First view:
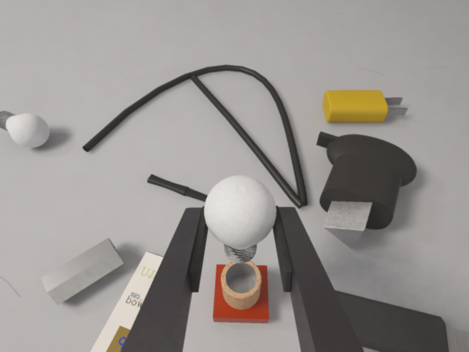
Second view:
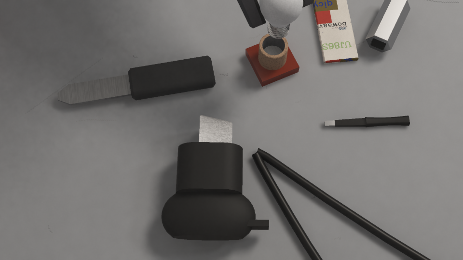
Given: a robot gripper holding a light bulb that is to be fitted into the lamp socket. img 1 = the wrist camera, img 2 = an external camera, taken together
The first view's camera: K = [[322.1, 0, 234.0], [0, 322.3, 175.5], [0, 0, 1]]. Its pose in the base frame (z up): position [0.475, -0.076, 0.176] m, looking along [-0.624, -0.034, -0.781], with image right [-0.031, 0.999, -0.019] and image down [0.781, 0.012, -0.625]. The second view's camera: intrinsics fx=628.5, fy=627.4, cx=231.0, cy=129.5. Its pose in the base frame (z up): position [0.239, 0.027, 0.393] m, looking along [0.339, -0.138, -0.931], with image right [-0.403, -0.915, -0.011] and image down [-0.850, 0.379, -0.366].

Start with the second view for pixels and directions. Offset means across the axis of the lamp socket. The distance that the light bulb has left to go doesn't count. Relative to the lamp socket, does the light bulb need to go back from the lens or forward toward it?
Back from the lens, 2.5 mm.
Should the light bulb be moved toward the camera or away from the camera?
away from the camera
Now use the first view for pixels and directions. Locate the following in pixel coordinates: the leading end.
[240, 248]
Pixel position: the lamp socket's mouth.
[241, 277]
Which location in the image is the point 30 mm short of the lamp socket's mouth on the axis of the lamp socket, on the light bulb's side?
[241, 249]
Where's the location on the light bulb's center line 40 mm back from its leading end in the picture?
[240, 194]
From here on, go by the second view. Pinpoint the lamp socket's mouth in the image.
[273, 45]
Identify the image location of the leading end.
[278, 29]
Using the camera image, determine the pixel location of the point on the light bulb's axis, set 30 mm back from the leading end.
[281, 3]
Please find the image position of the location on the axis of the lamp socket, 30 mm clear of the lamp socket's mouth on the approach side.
[276, 21]
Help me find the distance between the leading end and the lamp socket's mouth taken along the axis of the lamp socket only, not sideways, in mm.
24.4 mm
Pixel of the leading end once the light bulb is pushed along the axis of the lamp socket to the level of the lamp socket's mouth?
[276, 48]
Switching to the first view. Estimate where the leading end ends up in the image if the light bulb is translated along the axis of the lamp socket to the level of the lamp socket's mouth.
[240, 271]
